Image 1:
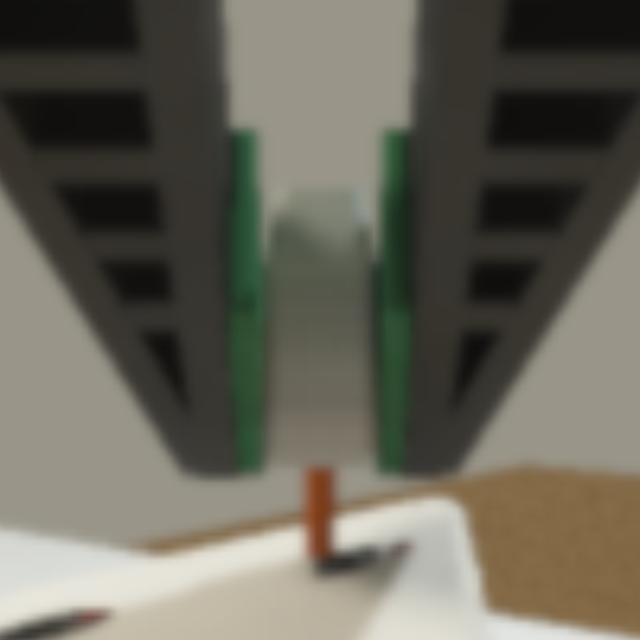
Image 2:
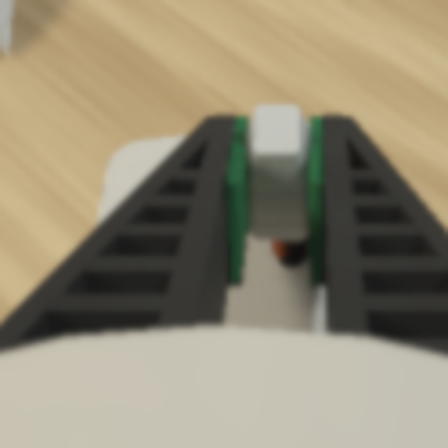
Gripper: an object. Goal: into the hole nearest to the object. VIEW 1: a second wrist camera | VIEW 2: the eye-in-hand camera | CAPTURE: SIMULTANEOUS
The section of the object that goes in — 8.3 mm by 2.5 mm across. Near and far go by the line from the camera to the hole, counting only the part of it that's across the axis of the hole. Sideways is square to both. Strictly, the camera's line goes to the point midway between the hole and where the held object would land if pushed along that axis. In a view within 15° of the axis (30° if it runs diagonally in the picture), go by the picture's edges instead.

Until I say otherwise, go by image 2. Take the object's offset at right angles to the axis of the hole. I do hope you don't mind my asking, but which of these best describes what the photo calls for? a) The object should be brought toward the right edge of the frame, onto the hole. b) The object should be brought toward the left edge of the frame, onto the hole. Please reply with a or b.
a

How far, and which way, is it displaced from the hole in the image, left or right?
2 mm left

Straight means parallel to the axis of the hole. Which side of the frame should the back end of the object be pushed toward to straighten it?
Left
